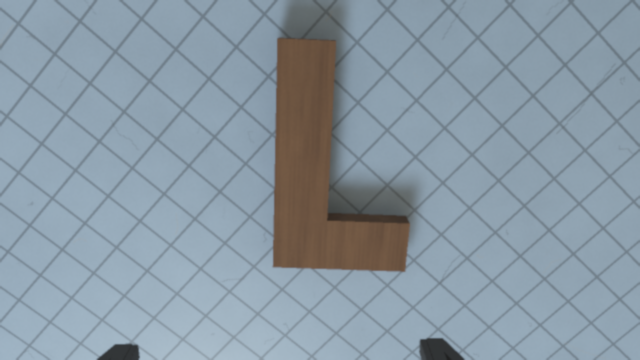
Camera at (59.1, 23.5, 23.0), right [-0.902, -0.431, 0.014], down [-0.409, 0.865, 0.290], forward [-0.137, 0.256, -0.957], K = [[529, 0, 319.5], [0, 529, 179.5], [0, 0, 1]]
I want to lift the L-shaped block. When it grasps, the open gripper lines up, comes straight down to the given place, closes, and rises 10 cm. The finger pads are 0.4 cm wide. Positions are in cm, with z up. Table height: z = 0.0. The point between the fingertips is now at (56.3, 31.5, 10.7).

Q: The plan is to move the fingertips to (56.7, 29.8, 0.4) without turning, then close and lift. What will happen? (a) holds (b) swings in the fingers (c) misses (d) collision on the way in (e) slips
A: a

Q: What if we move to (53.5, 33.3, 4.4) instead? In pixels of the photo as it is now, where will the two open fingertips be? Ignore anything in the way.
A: (241, 316) and (428, 313)

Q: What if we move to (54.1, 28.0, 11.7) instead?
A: (265, 293) and (576, 288)
